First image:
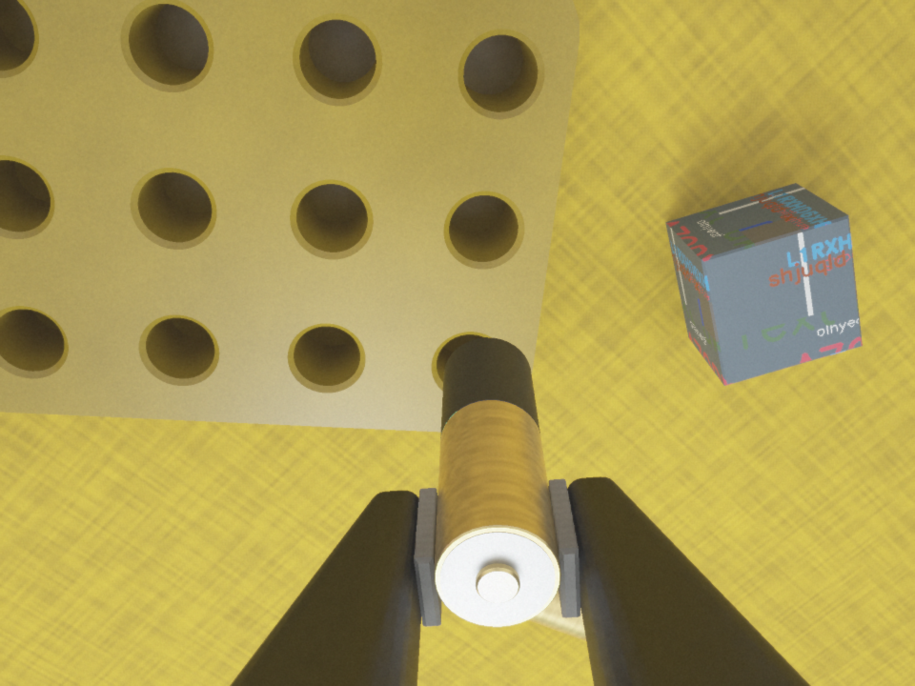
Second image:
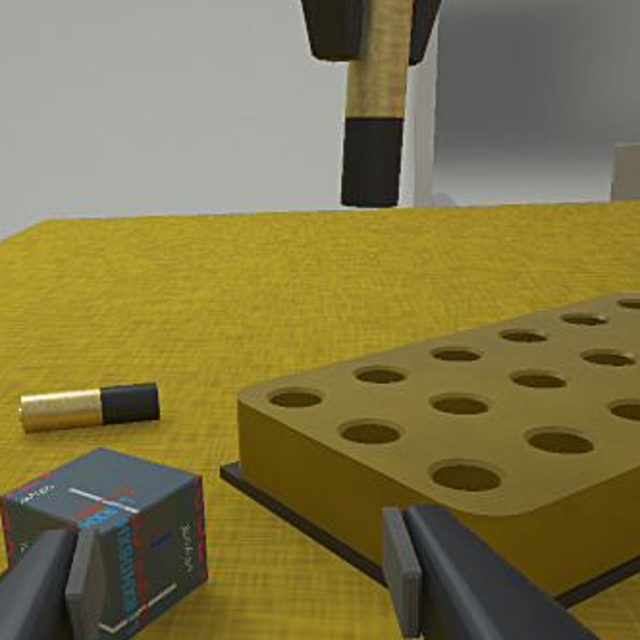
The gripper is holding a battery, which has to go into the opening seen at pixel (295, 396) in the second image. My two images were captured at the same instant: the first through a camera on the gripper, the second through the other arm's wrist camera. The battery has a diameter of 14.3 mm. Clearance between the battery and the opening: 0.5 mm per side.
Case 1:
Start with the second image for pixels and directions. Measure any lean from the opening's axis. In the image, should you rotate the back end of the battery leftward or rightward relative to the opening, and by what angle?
Leftward, 3°
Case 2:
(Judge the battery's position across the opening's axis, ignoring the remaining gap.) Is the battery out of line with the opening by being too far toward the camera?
Yes
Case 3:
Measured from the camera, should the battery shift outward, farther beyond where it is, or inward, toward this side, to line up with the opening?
Outward
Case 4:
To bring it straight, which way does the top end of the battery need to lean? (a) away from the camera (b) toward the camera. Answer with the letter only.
b
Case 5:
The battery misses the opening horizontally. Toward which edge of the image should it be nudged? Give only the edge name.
left
